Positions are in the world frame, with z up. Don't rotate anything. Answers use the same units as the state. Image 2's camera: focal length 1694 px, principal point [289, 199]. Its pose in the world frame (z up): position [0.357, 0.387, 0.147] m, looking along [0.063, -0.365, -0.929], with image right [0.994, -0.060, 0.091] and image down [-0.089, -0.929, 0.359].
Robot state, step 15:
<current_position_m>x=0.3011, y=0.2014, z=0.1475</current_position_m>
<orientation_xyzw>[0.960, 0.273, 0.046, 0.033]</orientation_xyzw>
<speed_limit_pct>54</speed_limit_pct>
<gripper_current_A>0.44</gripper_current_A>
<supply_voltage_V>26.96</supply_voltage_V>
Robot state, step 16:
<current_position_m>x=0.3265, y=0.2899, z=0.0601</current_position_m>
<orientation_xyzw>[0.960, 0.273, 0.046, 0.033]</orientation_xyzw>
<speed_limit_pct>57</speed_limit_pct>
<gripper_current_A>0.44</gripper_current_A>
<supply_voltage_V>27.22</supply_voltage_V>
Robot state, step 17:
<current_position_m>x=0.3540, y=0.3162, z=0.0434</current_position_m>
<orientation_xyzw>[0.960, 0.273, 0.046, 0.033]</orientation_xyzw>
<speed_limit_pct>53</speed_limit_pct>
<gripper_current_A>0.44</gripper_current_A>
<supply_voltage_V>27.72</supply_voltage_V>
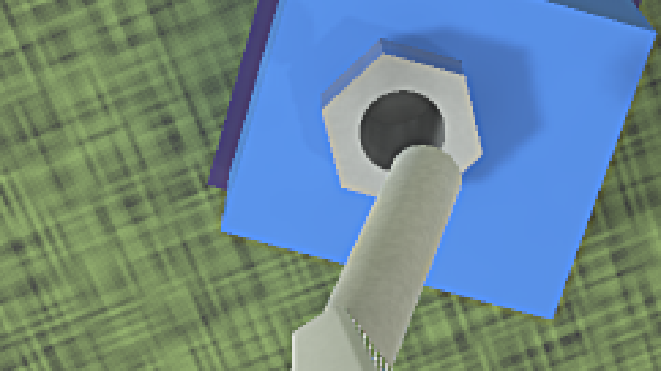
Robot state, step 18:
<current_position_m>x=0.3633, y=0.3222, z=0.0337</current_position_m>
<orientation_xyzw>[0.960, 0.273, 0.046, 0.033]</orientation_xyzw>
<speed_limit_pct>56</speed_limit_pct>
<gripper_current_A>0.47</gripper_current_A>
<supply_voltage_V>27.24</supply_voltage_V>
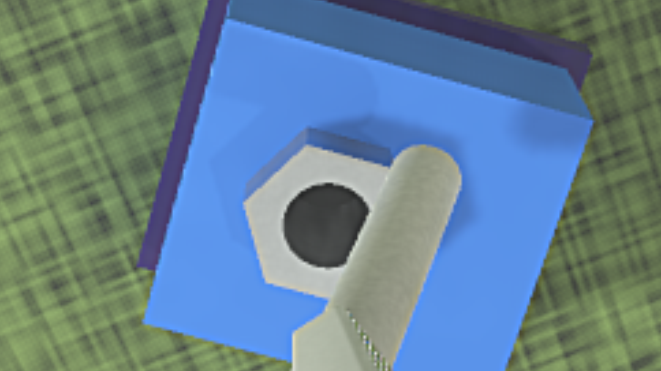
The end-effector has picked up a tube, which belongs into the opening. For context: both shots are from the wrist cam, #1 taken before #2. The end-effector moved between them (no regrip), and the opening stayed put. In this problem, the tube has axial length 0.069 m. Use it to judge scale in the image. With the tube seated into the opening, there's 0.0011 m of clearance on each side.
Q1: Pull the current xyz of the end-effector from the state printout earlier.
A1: x=0.3633, y=0.3222, z=0.0337
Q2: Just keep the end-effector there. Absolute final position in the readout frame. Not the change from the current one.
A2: x=0.3633, y=0.3222, z=0.0337
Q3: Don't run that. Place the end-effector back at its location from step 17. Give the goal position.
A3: x=0.3540, y=0.3162, z=0.0434
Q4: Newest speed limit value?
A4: 56%
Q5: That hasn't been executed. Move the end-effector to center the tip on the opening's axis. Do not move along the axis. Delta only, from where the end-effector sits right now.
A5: x=-0.0098, y=-0.0066, z=-0.0008
